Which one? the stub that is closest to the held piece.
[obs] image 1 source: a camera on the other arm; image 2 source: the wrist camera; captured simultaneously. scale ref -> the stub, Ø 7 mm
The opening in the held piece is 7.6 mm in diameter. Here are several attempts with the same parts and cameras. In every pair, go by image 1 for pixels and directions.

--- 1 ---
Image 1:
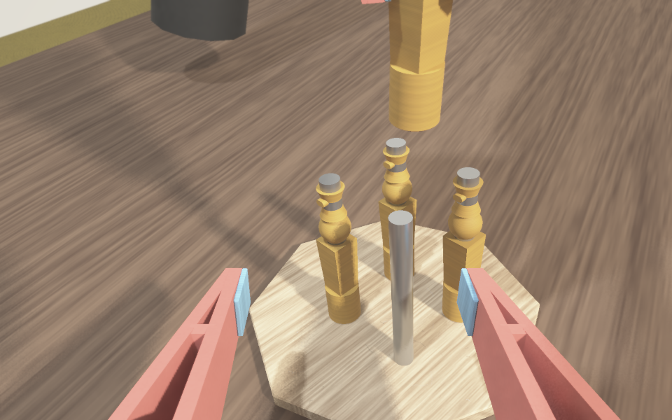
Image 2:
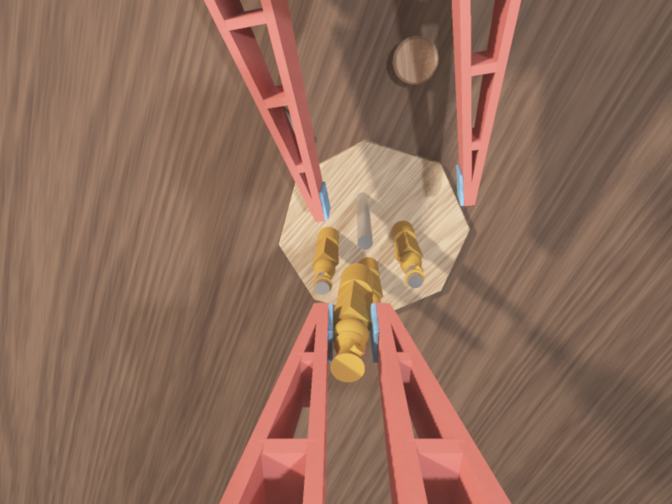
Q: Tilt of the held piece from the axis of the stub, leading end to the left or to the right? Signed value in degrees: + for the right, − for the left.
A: -3
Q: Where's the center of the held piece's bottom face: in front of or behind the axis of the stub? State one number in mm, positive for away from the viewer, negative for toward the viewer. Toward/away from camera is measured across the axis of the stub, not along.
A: 1.5
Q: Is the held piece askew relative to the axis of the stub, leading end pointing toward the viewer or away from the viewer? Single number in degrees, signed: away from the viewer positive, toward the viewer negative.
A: 4
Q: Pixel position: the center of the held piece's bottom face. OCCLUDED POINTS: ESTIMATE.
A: (414, 118)
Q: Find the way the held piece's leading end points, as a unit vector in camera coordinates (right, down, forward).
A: [0.05, 0.76, 0.65]
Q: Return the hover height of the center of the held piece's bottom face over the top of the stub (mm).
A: 30.1 mm

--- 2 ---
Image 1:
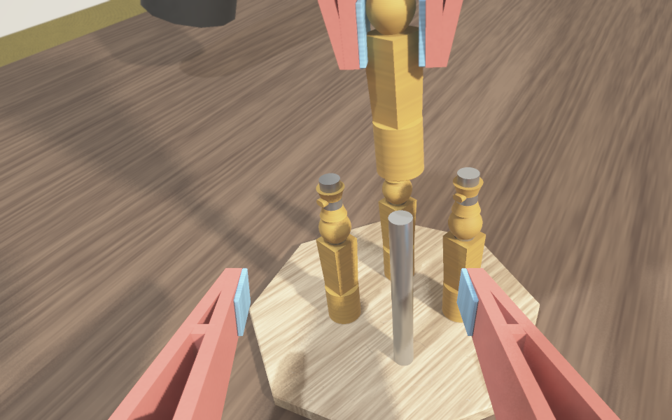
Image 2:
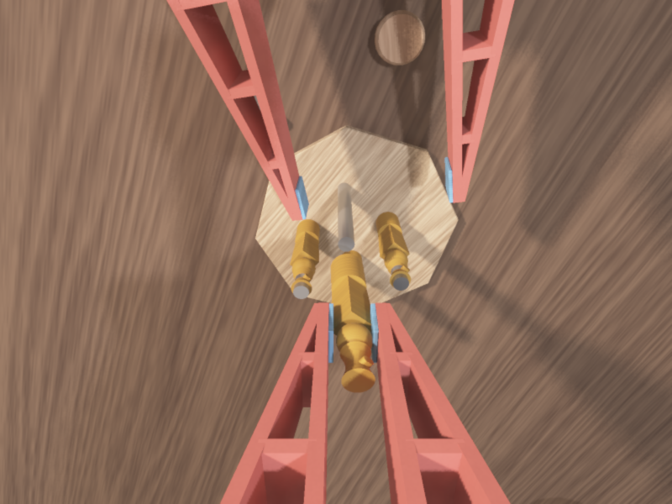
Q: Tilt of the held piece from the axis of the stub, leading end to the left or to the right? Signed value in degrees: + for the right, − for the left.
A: 2
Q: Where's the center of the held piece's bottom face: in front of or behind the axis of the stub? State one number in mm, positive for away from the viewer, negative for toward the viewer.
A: 2.2
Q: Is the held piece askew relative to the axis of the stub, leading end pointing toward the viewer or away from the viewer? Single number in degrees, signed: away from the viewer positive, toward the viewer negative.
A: -1
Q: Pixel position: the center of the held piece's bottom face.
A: (400, 169)
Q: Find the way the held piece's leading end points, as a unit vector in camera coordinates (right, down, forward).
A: [0.12, 0.82, 0.56]
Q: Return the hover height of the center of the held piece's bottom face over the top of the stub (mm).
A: 14.7 mm

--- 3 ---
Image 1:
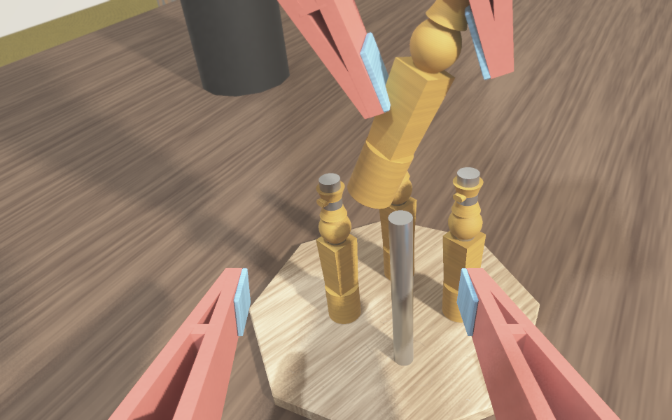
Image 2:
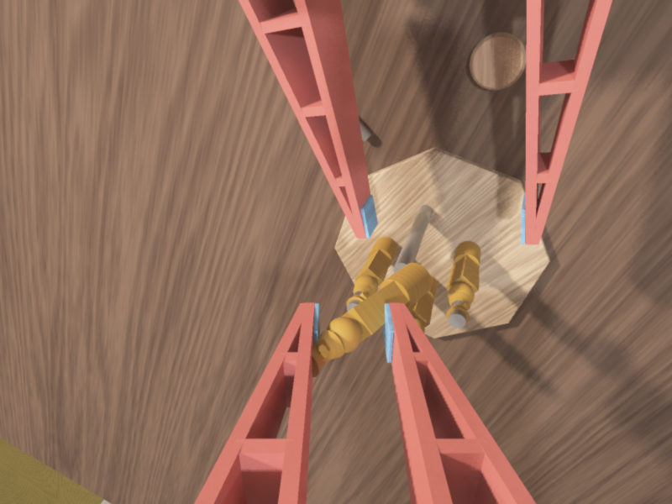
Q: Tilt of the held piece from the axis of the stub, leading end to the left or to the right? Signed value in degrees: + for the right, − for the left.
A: -23
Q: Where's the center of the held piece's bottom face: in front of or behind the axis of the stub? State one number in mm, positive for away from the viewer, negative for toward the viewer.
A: -3.8
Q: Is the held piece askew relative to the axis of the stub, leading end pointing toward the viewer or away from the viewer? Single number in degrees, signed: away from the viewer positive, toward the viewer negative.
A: 1
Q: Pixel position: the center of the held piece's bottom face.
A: (369, 193)
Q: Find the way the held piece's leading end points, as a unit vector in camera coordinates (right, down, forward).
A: [-0.30, 0.75, 0.59]
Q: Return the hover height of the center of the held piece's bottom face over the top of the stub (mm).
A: 11.3 mm
